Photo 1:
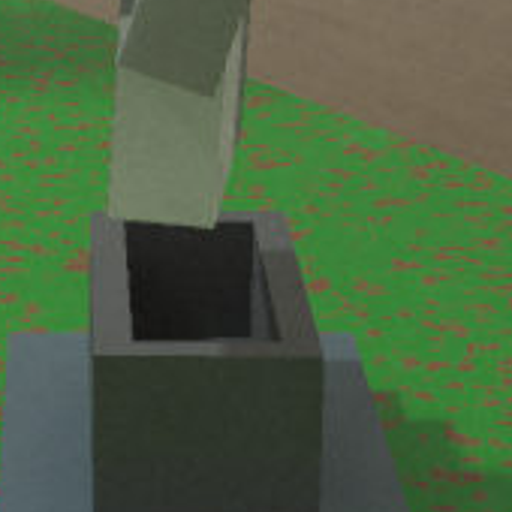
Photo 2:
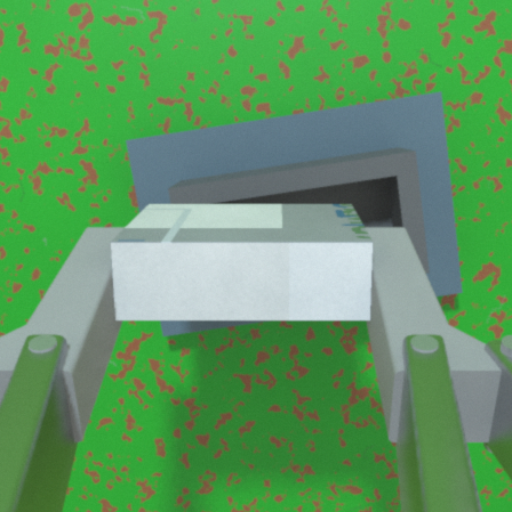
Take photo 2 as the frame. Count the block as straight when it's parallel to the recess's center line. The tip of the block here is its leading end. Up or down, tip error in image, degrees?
Up 3°
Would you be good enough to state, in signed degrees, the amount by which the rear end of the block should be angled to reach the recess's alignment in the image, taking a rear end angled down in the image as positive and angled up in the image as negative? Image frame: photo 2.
-3°
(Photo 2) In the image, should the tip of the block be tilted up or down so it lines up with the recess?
down
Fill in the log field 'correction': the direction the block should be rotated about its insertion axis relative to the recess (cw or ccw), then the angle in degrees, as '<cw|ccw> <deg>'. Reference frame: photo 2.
ccw 9
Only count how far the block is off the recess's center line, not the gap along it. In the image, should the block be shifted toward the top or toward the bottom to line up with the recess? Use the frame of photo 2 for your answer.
Toward the bottom
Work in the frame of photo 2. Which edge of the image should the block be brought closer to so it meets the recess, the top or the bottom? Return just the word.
bottom
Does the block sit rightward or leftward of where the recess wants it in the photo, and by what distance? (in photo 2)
Leftward, 13.8 mm
